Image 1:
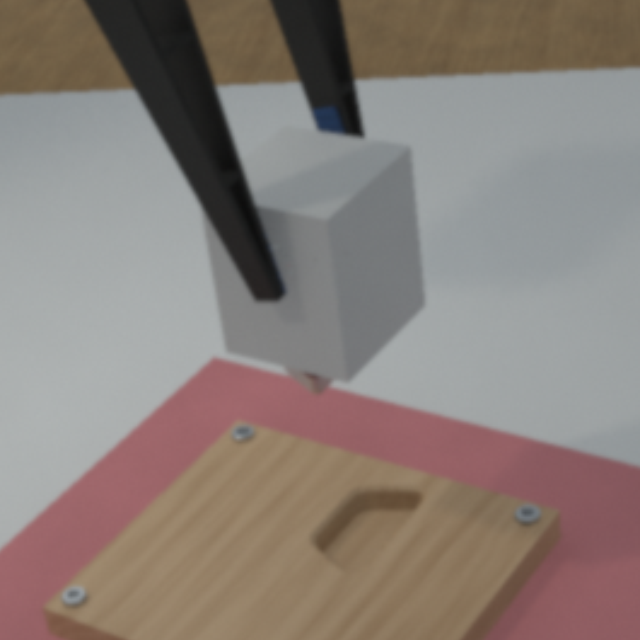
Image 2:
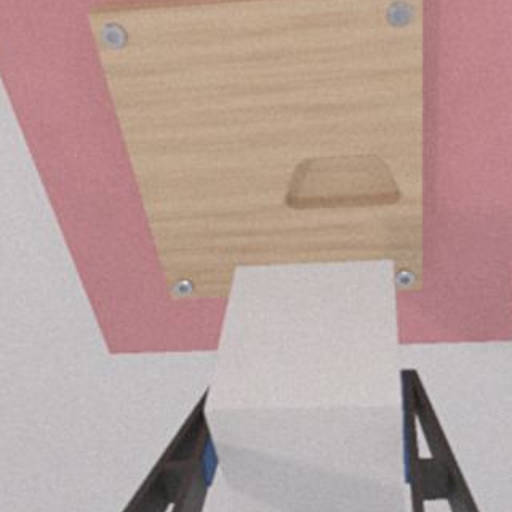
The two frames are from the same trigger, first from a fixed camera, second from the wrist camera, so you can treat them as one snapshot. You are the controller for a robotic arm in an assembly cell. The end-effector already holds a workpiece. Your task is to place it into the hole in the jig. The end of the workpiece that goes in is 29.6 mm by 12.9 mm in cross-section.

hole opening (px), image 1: x=363, y=521
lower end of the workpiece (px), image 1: x=330, y=355
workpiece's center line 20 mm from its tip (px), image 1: x=319, y=276
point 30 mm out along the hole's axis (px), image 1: x=350, y=419
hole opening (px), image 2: x=341, y=185
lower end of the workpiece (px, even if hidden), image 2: x=321, y=297
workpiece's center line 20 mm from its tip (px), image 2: x=317, y=361
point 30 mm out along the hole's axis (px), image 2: x=338, y=249
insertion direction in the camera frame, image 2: [0.04, -0.63, 0.78]
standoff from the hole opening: 4.91 cm
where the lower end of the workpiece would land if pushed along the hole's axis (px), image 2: x=329, y=183
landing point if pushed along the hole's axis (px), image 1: x=353, y=529

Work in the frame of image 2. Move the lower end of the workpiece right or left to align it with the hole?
right

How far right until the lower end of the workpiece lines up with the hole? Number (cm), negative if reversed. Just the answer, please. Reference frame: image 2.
0.34

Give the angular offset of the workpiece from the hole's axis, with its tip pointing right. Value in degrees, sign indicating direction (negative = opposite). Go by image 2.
0
